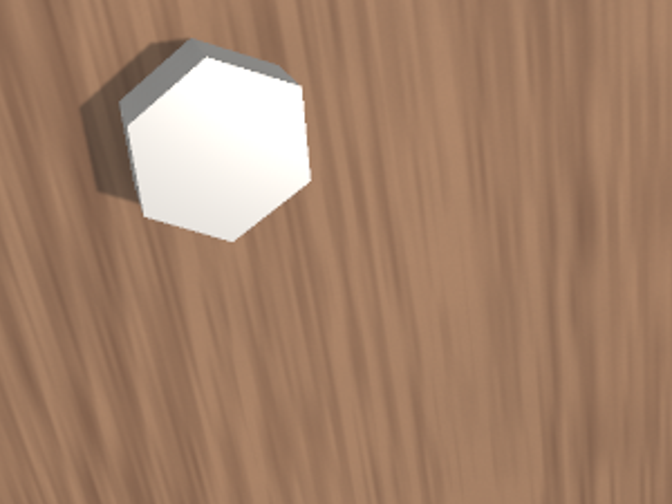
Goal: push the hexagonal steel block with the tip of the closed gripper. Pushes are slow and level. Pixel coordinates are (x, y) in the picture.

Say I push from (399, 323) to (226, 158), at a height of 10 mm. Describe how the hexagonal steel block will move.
It slides along with almost no turn.
